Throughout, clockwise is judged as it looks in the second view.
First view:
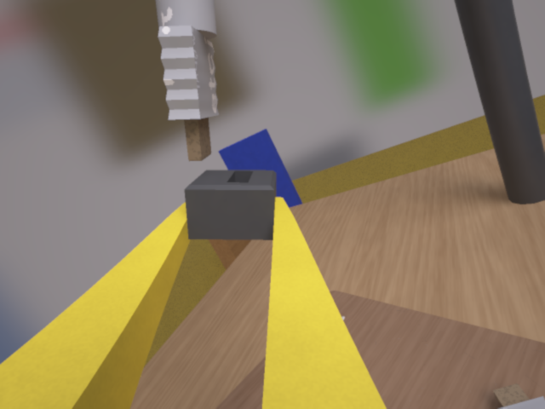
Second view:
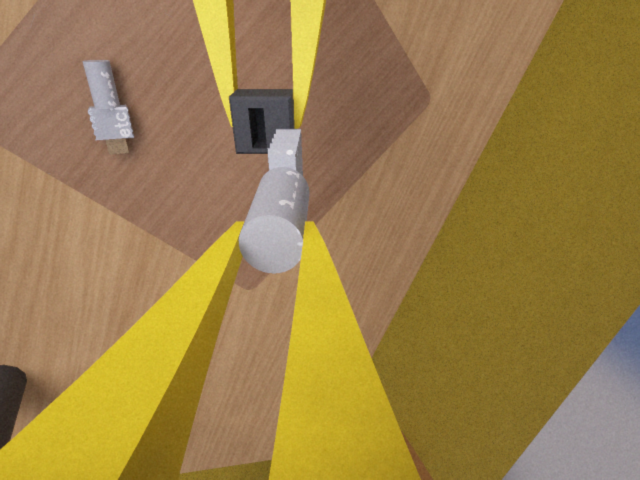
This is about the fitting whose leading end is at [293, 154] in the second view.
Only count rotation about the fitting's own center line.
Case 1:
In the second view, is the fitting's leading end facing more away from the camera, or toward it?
away
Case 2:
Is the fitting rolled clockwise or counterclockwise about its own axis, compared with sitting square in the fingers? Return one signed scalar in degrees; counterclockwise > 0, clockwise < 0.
0
